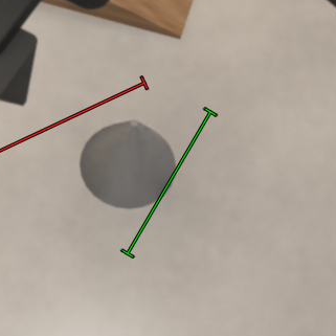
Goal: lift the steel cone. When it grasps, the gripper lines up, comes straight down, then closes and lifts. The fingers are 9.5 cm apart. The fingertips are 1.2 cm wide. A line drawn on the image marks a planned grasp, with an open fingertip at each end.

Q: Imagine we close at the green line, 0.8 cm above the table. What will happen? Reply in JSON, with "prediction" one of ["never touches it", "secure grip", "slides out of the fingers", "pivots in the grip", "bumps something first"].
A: {"prediction": "slides out of the fingers"}
